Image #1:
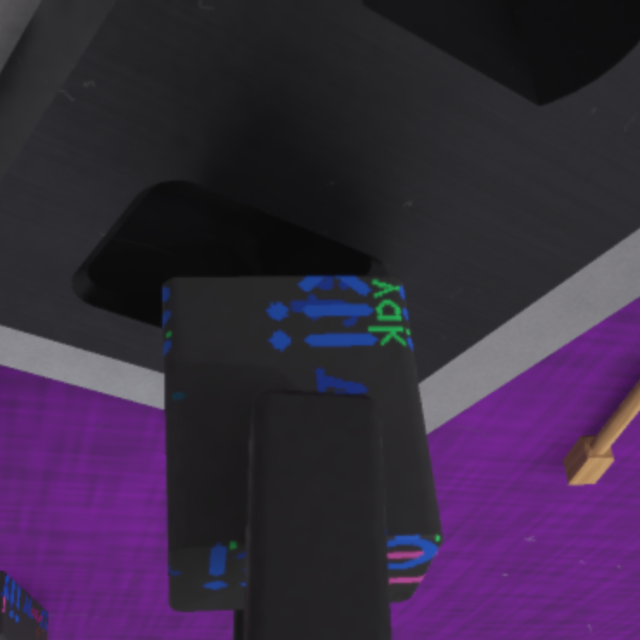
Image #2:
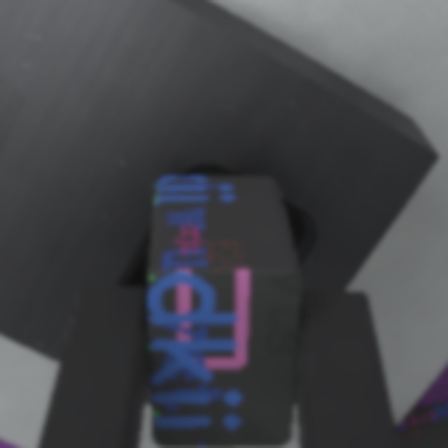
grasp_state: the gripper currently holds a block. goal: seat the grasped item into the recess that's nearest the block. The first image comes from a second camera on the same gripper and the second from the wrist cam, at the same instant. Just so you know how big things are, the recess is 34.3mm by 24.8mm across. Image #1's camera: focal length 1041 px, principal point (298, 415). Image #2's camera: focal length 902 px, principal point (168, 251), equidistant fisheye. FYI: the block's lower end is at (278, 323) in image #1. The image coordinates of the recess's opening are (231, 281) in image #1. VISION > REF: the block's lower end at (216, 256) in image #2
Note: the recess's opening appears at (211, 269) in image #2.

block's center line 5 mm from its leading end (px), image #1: (280, 354)
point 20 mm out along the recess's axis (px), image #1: (237, 407)
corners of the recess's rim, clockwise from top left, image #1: (165, 183), (384, 272), (282, 358), (76, 291)
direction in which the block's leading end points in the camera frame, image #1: [-0.08, -0.87, 0.49]
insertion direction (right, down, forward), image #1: [-0.07, -0.86, 0.50]
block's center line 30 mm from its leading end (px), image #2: (222, 343)
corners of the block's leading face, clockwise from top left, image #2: (154, 176), (278, 175), (272, 329), (157, 330)
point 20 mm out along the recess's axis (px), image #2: (214, 324)
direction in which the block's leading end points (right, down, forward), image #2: [0.02, -0.43, 0.90]
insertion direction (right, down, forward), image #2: [0.02, -0.45, 0.90]
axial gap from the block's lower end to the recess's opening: 6.5 mm
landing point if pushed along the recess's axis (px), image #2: (215, 240)
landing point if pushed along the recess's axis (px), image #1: (275, 284)
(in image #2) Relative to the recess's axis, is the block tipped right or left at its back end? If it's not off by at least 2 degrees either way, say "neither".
neither
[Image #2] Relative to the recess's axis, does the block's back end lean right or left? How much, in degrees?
0 degrees
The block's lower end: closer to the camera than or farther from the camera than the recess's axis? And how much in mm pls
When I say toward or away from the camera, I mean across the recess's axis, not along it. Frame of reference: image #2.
closer, 6.1 mm
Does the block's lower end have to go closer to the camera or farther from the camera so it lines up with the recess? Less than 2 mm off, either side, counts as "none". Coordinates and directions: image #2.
farther
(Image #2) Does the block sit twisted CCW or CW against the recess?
It sits twisted 30° CCW.
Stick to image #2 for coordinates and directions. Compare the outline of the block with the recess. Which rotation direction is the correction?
Clockwise
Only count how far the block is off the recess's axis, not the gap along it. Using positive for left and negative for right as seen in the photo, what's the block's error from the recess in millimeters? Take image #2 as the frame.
-0.9 mm
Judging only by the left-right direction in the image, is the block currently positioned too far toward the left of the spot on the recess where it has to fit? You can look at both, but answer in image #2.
No
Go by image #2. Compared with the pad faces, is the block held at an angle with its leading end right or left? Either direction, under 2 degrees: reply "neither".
left
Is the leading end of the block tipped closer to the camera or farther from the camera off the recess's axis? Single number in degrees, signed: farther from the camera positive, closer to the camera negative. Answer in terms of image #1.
0
